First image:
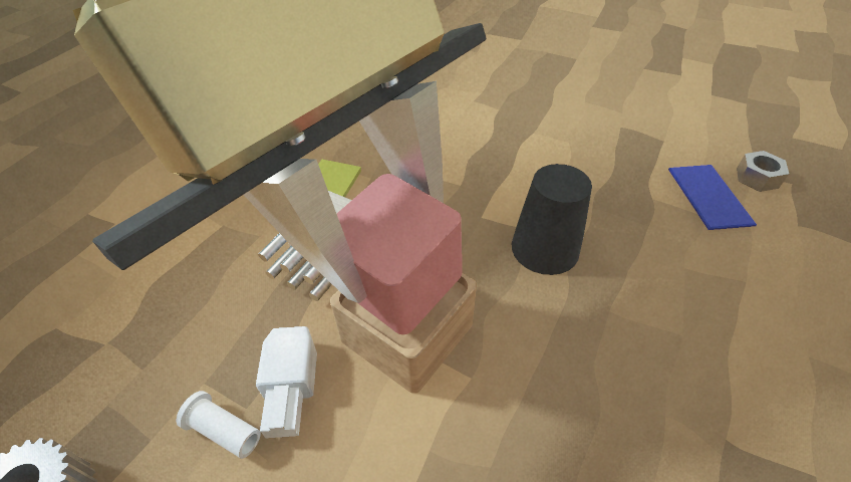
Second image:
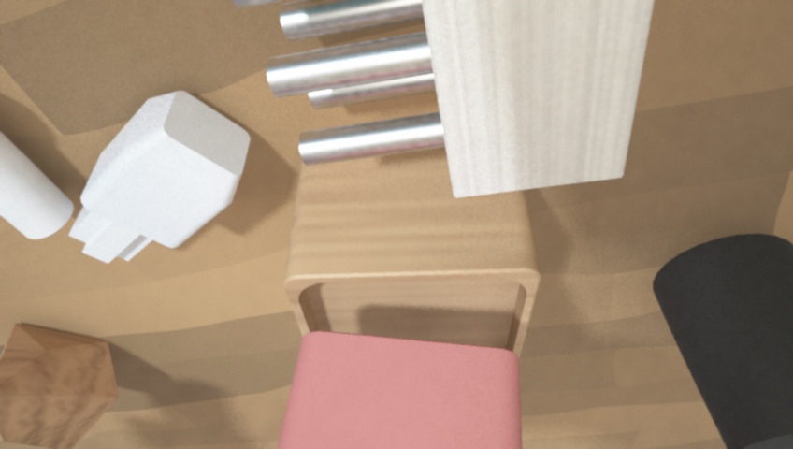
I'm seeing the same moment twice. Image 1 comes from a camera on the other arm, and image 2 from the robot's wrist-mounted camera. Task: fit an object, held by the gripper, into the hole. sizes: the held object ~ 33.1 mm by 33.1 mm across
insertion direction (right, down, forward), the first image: [0.01, 0.67, 0.75]

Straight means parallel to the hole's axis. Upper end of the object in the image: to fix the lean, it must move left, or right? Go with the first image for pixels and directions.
right
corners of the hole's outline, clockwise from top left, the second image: (292, 283), (531, 276), (506, 377), (326, 380)
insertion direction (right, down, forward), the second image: [0.00, -0.78, 0.63]
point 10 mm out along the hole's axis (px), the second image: (415, 390)
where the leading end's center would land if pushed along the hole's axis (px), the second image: (407, 336)

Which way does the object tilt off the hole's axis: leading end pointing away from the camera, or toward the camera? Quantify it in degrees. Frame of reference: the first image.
away, 5 deg
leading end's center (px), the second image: (408, 382)
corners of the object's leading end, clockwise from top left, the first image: (335, 286), (397, 227), (466, 271), (404, 339)
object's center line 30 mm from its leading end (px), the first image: (389, 226)
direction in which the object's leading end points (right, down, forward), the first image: [0.07, 0.60, 0.80]
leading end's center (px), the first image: (400, 278)

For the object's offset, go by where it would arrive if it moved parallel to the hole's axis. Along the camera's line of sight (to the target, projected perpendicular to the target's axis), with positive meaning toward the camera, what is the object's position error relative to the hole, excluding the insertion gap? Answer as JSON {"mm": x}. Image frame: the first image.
{"mm": 0.8}

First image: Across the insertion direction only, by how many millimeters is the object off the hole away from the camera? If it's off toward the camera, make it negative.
-0.8 mm
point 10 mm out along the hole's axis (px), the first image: (402, 274)

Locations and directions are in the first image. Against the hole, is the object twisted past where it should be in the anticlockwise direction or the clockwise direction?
clockwise

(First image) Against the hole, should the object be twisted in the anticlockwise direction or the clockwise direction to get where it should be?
anticlockwise
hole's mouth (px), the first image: (404, 291)
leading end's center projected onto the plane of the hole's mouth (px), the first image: (401, 293)
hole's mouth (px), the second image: (413, 336)
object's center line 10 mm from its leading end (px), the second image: (402, 442)

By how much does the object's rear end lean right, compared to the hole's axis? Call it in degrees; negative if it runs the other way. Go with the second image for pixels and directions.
-6
